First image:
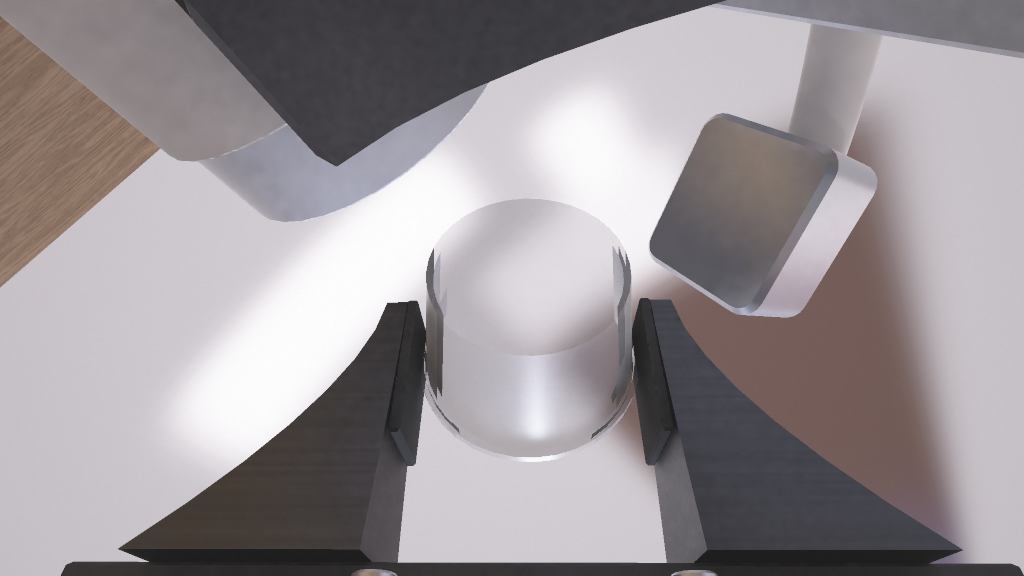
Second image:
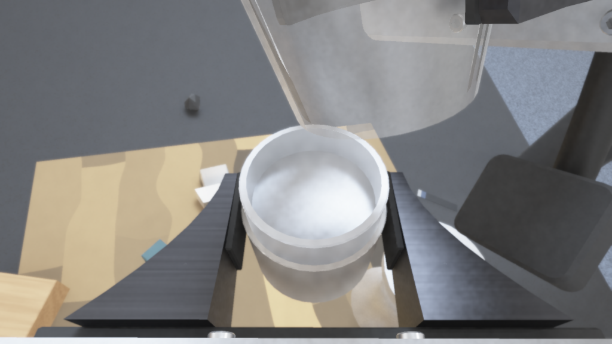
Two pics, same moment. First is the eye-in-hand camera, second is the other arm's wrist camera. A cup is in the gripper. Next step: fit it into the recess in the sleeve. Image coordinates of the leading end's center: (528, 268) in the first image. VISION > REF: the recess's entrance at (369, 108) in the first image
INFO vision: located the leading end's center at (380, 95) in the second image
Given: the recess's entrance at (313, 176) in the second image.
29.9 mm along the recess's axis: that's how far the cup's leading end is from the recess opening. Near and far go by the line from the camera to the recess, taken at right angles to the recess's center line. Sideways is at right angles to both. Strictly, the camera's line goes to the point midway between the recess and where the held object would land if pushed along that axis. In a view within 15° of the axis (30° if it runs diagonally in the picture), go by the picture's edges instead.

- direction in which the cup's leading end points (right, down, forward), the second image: [0.25, 0.81, 0.53]
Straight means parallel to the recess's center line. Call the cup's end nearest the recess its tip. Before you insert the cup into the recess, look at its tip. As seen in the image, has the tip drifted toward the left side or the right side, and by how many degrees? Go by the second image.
The right side, 16 degrees
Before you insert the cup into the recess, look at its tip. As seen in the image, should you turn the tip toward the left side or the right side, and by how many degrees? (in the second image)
The left side, 16 degrees
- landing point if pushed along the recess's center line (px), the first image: (422, 119)
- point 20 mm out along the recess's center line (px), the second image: (313, 123)
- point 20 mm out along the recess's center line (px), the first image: (447, 207)
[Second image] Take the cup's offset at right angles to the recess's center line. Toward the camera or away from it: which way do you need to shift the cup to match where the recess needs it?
Away
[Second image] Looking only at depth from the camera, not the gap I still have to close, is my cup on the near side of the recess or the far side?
It's on the near side.
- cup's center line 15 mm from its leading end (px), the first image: (528, 322)
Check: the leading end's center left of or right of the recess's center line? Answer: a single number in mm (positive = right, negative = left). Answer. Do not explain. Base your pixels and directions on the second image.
12.6
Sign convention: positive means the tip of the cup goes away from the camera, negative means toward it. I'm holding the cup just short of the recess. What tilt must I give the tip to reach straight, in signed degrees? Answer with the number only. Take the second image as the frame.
19
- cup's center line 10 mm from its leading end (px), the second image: (373, 39)
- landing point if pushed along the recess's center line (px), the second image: (361, 185)
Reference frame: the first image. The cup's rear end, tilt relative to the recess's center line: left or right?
left
